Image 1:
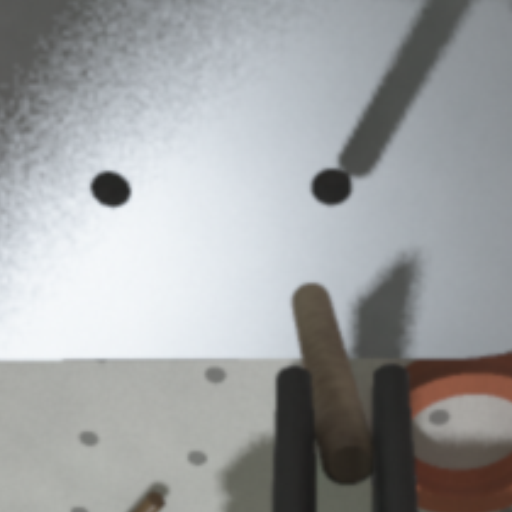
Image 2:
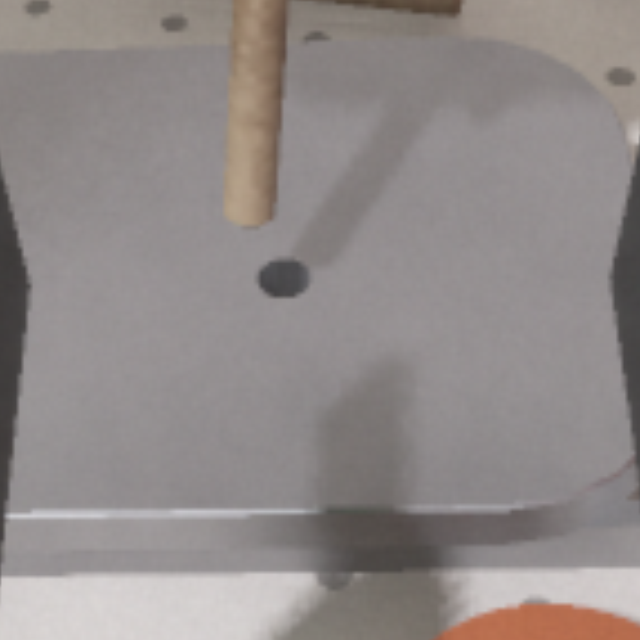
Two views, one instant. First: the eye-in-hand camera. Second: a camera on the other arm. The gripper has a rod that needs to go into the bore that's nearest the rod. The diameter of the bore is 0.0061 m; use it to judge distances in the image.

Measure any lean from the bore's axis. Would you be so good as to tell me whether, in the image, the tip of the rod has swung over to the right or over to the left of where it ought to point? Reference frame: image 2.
It has swung 6° over to the left.
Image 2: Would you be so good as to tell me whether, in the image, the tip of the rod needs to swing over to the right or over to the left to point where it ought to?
It needs to swing 6° over to the right.
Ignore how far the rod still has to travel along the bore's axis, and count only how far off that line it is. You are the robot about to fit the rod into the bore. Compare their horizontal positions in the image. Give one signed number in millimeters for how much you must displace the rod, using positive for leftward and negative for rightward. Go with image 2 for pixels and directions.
-3.3 mm
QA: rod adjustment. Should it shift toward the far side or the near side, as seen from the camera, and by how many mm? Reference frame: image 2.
Far side, 7.6 mm
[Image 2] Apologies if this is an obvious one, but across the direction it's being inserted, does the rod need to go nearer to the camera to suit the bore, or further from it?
further
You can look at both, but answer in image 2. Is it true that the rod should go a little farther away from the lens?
Yes
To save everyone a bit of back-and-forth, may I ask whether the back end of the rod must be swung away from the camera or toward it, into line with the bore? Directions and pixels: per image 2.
Toward
